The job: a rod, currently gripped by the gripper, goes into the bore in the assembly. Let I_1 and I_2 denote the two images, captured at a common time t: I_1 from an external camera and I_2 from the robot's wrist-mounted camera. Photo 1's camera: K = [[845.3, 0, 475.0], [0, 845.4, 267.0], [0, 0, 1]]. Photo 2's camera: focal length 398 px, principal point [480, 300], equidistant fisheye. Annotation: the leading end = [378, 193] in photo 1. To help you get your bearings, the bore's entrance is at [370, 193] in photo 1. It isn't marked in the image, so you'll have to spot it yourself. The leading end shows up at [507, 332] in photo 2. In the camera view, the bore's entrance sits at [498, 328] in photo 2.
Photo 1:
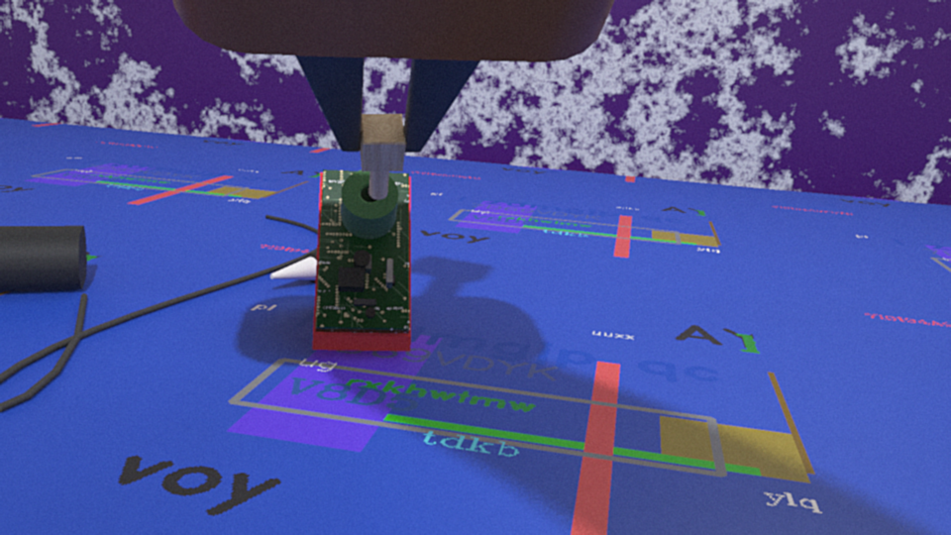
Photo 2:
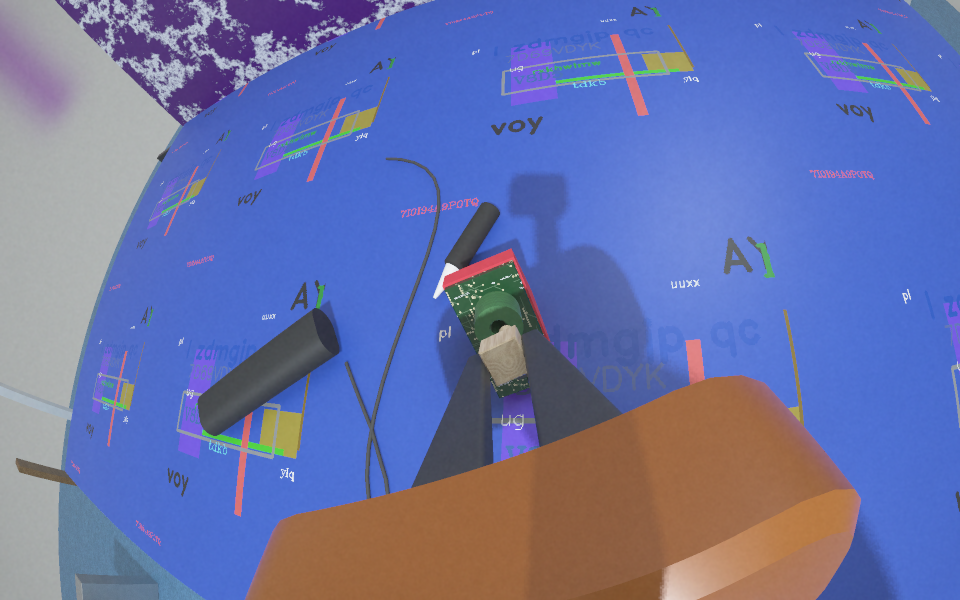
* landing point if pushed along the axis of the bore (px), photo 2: [506, 328]
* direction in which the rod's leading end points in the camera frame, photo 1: [-0.14, 0.58, 0.80]
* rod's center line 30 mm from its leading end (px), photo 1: [382, 136]

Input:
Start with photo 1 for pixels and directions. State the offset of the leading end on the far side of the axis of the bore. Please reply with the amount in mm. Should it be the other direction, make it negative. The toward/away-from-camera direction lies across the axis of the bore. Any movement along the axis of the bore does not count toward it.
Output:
-1.5

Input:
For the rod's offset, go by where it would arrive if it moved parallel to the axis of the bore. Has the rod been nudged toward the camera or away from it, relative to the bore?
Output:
Toward it
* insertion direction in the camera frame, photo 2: [0.00, -0.40, 0.92]
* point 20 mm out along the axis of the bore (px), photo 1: [371, 165]
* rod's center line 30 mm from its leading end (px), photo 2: [506, 358]

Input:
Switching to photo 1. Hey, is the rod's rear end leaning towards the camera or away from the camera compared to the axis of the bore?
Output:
away

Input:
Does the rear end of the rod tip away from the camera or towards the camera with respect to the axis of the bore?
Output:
away

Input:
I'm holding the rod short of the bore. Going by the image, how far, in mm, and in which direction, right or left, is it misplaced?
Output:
3.0 mm, right

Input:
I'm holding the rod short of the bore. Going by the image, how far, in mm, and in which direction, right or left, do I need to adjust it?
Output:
3.0 mm, left
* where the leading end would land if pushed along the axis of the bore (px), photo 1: [377, 197]
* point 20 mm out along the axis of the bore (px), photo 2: [500, 351]
